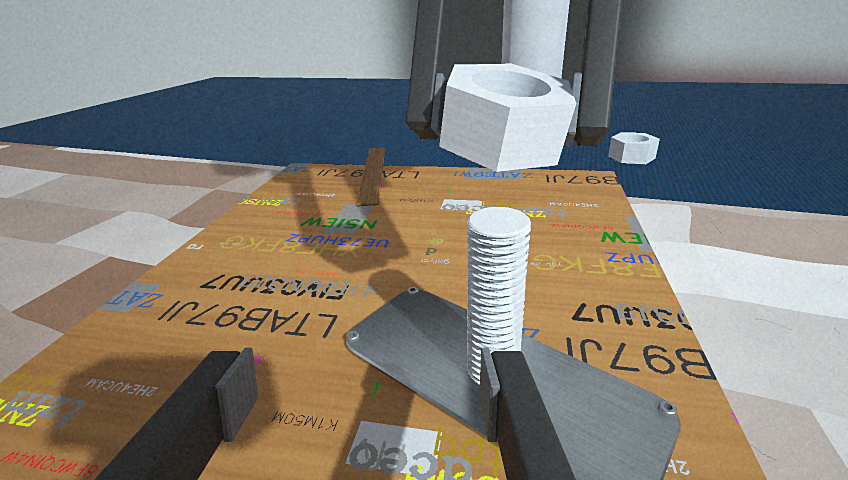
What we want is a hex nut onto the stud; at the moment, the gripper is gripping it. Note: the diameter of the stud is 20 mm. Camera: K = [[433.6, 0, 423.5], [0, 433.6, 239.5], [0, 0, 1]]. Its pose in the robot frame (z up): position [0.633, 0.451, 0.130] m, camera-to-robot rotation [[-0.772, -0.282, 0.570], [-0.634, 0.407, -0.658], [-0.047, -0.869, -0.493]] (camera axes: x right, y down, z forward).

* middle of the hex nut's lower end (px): (498, 142)
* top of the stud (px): (499, 219)
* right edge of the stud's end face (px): (528, 220)
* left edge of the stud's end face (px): (469, 218)
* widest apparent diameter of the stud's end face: 59 px
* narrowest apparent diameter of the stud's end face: 26 px
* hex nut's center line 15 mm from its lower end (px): (509, 90)
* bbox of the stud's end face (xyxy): [469, 206, 528, 233]
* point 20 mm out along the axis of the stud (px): (501, 157)
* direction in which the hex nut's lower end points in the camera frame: [-0.09, 0.79, 0.61]
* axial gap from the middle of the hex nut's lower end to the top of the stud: 24 mm
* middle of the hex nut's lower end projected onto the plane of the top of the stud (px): (495, 216)

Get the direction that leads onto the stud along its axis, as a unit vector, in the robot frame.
[0.00, 0.00, -1.00]

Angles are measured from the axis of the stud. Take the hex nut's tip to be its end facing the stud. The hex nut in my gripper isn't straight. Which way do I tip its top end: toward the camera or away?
Away from the camera.

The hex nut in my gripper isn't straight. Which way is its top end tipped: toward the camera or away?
Toward the camera.

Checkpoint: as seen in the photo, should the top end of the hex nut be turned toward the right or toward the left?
left

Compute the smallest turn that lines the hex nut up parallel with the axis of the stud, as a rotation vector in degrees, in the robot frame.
[1, 11, 0]

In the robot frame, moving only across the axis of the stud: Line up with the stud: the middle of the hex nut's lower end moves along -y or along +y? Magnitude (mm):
+y, 1 mm

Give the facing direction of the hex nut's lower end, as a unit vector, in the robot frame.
[0.20, -0.03, -0.98]
